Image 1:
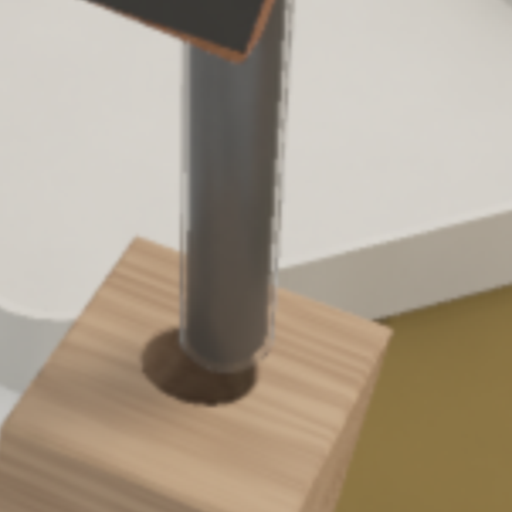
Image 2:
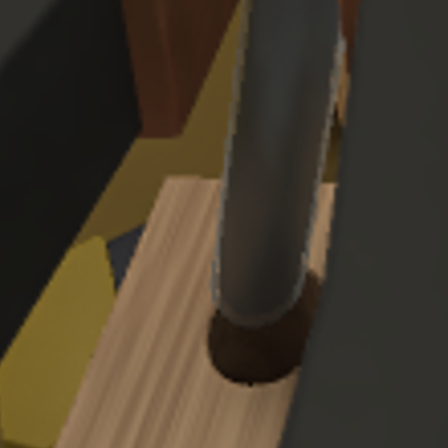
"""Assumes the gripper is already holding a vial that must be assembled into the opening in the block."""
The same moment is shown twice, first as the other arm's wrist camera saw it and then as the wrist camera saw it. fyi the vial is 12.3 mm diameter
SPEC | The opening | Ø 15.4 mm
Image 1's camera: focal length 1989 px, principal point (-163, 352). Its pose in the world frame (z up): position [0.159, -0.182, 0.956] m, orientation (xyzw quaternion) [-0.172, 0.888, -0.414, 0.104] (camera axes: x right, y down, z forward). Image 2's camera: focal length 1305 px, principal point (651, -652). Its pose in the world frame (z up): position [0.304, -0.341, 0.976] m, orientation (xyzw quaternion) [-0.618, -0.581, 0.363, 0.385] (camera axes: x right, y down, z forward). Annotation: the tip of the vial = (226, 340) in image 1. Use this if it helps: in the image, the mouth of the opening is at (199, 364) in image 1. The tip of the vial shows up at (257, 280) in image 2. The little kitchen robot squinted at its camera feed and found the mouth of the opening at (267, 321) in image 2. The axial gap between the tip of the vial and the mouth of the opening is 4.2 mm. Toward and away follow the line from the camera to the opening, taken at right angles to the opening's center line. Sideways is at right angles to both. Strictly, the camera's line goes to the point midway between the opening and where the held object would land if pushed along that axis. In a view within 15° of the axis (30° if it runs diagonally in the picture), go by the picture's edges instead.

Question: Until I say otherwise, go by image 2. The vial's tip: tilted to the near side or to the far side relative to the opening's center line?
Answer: far side
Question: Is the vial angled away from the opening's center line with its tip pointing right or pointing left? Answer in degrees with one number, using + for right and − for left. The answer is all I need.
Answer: -9
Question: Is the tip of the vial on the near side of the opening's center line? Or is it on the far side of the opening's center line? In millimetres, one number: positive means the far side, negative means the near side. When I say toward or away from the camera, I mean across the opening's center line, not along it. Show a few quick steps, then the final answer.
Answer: Image 2: tip at (257, 280), opening at (267, 321)
Image 1: tip at (226, 340), opening at (199, 364)
Let g be the gap along the axis, d the offset away from image 2's camera, and s the offset to the right in image 2
s ≈ -0.5 mm
In image 2 it looks 4.8 mm out along the axis: 0.58 g + 0.81 d = 4.8
In image 1 it looks 2.7 mm across the axis (right is positive): 0.97 d + 0.23 s = 2.7
Solving: g = 4.2 mm, d = 2.9 mm
=> +2.9
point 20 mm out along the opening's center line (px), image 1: (226, 249)
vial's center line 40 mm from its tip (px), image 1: (233, 124)
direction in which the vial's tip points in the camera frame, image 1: [0.13, 0.63, 0.77]
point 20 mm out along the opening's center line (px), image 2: (252, 214)
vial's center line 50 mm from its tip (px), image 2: (292, 34)
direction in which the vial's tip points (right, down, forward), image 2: [-0.21, 0.88, 0.42]
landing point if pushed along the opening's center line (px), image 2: (261, 302)
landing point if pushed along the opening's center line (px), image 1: (220, 363)
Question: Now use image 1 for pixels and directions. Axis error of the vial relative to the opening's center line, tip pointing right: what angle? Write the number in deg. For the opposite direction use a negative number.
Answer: +8
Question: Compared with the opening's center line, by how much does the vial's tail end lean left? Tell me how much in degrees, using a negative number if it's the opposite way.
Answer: +8
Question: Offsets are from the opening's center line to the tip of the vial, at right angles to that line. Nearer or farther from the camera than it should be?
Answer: farther
